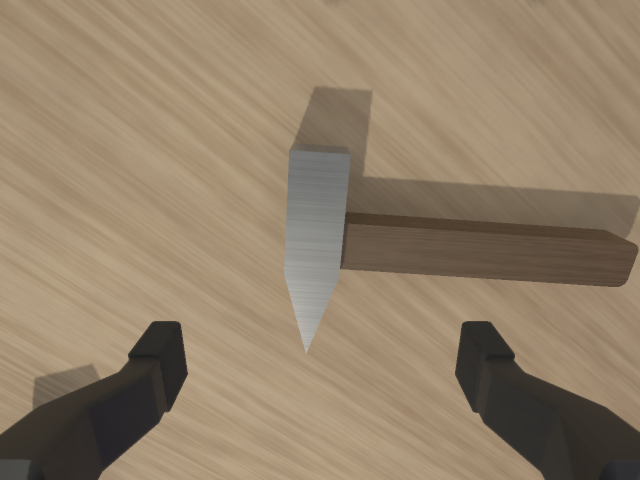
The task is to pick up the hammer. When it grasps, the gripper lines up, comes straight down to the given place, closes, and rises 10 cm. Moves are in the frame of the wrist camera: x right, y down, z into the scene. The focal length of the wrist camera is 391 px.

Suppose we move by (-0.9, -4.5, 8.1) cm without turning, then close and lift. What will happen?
The fingers miss it, and close on air.
